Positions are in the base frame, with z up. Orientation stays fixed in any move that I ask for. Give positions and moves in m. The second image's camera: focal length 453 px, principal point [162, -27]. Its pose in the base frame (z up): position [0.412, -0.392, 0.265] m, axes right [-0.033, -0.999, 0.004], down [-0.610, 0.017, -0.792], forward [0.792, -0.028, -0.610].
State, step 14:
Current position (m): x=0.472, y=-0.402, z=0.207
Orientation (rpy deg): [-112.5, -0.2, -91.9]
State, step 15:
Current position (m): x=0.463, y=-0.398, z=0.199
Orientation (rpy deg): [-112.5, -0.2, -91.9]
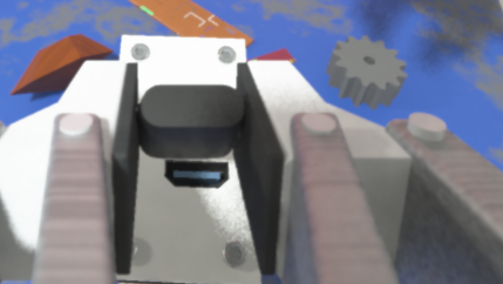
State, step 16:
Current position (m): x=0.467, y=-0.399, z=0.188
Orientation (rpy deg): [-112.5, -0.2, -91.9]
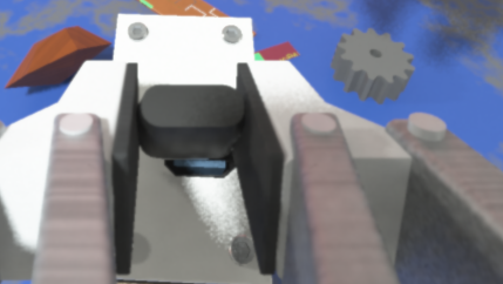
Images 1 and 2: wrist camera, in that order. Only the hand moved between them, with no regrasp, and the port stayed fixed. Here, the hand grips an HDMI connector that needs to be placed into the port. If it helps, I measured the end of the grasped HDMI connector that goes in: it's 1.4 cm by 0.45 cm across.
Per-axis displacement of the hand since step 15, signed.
x=0.004, y=-0.001, z=-0.011
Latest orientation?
[-112.5, -0.2, -91.9]
